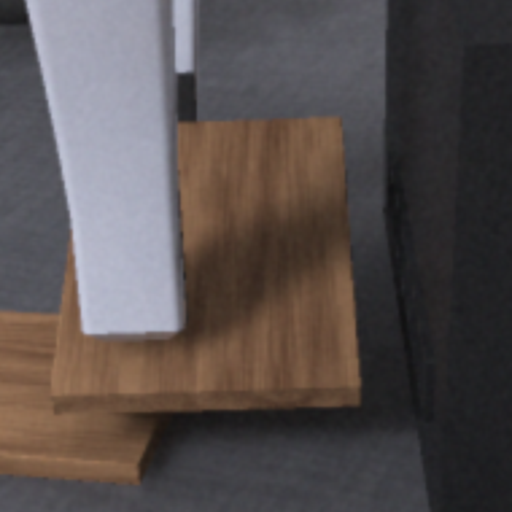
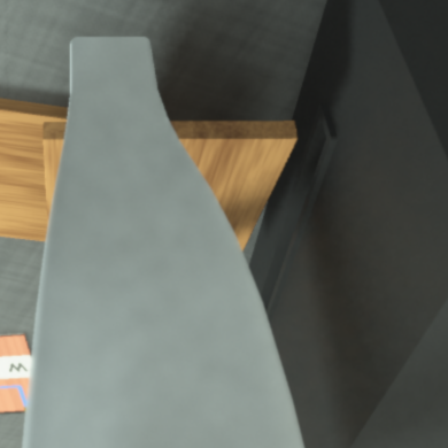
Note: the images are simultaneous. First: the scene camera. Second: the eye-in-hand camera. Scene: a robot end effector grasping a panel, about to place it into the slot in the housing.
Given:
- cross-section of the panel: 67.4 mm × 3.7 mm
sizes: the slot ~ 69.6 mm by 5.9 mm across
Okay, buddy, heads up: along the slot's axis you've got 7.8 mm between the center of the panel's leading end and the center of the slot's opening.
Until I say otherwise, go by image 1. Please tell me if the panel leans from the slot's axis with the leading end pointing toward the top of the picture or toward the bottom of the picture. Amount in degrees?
0 degrees
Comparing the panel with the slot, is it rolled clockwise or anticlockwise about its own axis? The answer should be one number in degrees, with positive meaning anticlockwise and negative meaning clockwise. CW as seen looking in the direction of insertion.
-13
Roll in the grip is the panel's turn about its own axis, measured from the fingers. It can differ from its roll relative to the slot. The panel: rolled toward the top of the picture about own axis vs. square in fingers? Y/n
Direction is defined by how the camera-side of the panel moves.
no
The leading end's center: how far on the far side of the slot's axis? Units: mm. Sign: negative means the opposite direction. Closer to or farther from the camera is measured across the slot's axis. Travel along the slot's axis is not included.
7.7
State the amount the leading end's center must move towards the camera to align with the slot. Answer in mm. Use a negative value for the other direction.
7.7
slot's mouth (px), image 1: [404, 270]
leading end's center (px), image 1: [350, 248]
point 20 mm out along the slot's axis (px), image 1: [273, 274]
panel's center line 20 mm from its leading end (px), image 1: [224, 252]
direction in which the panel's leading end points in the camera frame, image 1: [1.00, -0.02, -0.04]
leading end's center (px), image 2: [256, 214]
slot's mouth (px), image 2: [285, 238]
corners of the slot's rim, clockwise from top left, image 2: [319, 116], [326, 138], [259, 331], [255, 311]
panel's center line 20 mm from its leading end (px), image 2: [162, 214]
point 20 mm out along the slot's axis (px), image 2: [194, 238]
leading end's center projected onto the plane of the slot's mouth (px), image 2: [293, 214]
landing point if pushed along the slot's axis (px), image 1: [400, 246]
